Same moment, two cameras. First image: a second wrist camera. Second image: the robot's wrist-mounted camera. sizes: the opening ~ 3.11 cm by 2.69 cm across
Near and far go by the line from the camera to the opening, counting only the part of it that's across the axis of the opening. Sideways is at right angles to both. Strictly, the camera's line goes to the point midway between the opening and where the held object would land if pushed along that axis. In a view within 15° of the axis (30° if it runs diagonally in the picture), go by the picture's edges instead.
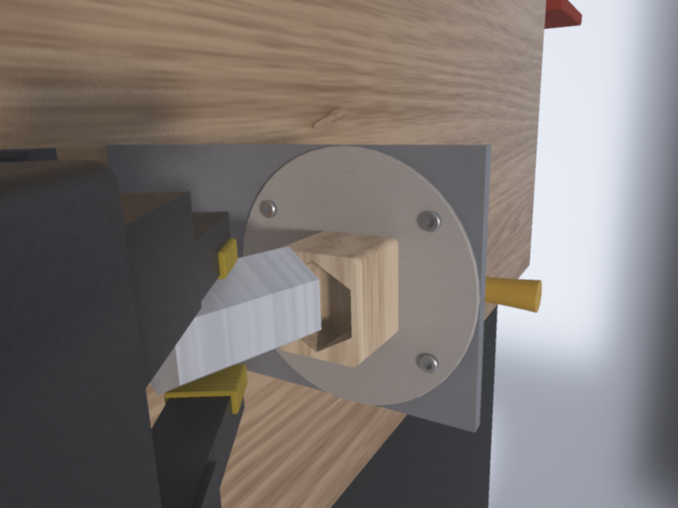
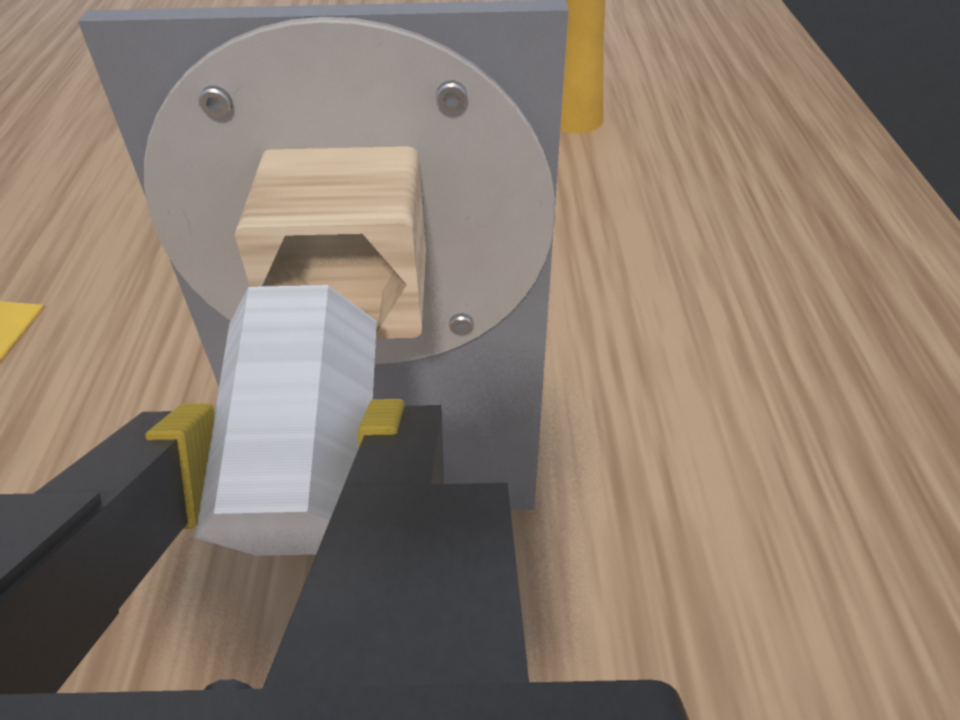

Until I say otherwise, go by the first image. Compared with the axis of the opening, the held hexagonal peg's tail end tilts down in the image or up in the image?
up

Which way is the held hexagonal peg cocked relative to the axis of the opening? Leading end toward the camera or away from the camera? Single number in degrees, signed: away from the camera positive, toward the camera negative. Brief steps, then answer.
Leading end at (290, 294)
30 mm back along its center line: (203, 322)
If it were straight, that would be at (223, 329)
The difference has a component of 17.6 px away from the camera
At about 2.59 px/mm, that's 17.6 / 2.59 = 6.8 mm
Its tail end leans asin(6.8 / 30) = 13° that way, so its leading end points toward the camera
So: -13
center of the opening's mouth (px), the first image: (314, 307)
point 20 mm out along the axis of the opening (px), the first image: (276, 329)
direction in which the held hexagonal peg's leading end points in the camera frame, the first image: [0.72, -0.20, 0.67]
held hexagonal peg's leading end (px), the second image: (303, 322)
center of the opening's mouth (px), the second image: (333, 286)
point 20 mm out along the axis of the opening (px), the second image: (321, 352)
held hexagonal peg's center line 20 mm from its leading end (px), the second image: (293, 409)
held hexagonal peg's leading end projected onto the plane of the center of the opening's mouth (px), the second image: (308, 298)
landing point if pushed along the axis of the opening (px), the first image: (304, 287)
